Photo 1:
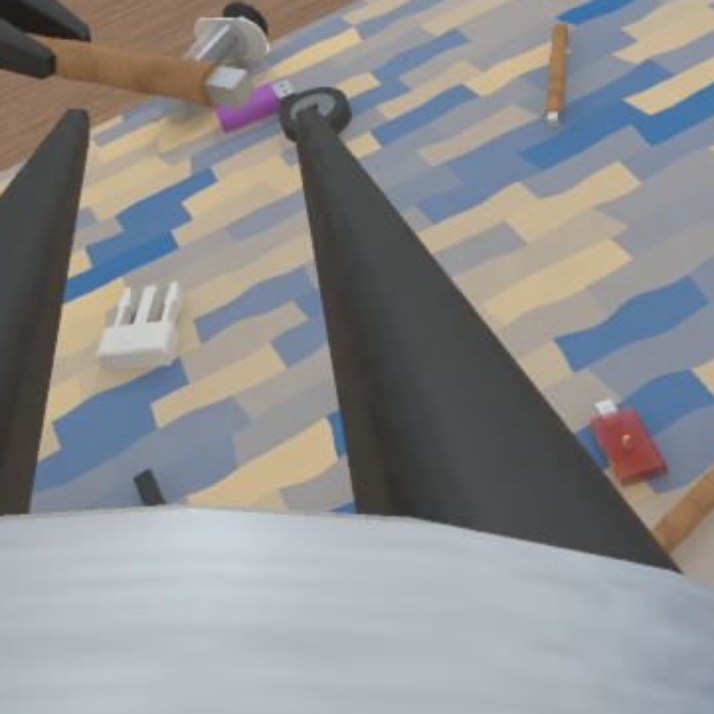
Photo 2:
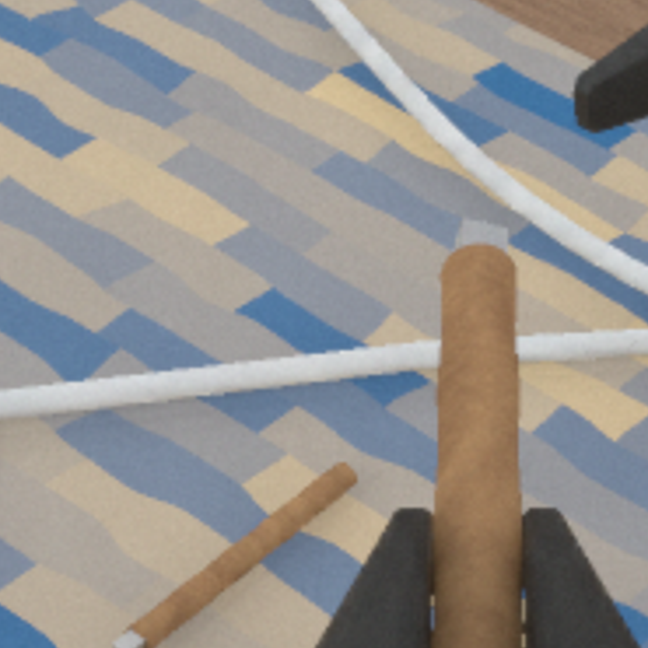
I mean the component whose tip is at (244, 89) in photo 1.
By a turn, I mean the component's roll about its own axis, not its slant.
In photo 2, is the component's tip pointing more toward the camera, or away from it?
Away
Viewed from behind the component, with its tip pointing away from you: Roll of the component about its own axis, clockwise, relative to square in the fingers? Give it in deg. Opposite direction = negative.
15
